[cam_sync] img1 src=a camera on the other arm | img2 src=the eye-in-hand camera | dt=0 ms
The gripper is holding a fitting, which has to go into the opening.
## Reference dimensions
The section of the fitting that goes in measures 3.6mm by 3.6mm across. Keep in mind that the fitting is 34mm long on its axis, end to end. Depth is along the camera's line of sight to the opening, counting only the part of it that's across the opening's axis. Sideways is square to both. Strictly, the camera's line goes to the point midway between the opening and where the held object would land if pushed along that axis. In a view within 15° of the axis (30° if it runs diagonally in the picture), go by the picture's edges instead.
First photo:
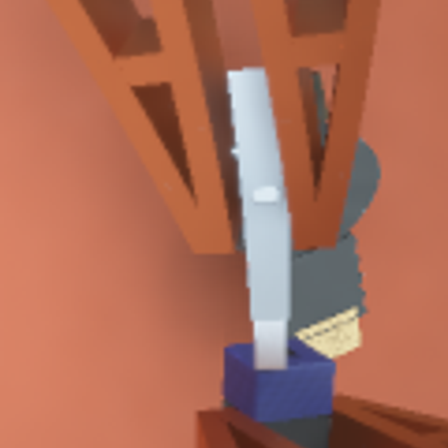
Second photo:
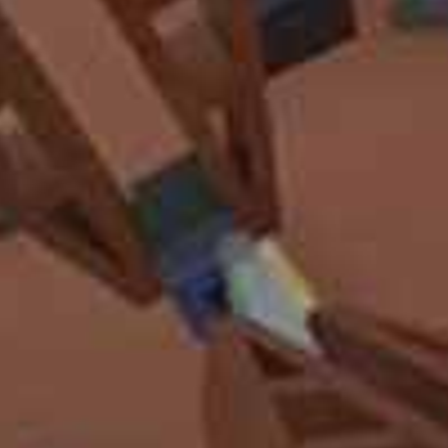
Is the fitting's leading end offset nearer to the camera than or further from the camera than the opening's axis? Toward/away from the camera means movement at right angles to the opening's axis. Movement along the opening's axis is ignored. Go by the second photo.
nearer
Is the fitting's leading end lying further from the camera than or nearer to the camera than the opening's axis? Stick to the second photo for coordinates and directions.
nearer
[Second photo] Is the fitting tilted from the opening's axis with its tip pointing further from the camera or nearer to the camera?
nearer
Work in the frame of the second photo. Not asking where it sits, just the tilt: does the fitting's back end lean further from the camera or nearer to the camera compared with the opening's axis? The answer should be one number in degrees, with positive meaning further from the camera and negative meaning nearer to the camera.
12
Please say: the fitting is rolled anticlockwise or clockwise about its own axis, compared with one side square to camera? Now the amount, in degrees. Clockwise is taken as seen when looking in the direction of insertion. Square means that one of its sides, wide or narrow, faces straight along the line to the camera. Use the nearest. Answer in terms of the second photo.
Can't tell exactly from this view: probably between 45° clockwise and 1° anticlockwise. I'd look again from closer, or from another side.
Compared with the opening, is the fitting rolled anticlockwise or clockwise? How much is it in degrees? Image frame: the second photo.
Unclear from this view: probably between 61° clockwise and 15° clockwise. I'd look again from closer, or from another side.
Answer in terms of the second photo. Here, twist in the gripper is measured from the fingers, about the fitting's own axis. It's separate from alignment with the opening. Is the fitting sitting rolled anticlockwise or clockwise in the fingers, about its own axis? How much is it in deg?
Can't tell exactly from this view: probably between 6° anticlockwise and 52° anticlockwise. I'd look again from closer, or from another side.
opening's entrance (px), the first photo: [279, 352]
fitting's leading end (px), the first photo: [269, 367]
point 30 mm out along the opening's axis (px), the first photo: [285, 108]
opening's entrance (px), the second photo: [221, 296]
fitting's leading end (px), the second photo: [233, 243]
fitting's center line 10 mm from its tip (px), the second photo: [261, 306]
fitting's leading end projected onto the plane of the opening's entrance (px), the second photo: [232, 240]
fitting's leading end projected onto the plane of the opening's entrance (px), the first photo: [269, 372]
